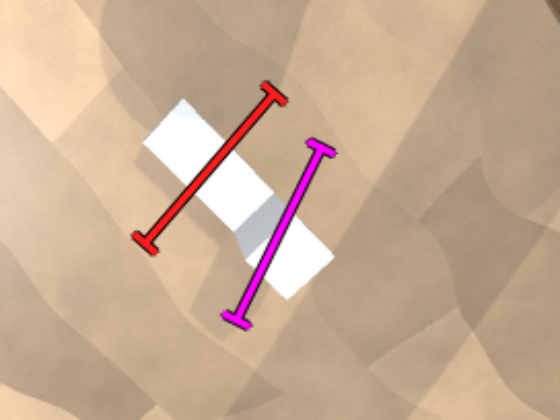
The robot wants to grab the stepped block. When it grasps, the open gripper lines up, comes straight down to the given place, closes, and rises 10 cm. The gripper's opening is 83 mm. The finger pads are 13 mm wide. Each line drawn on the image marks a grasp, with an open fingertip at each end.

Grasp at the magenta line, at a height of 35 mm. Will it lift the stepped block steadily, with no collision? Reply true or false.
true
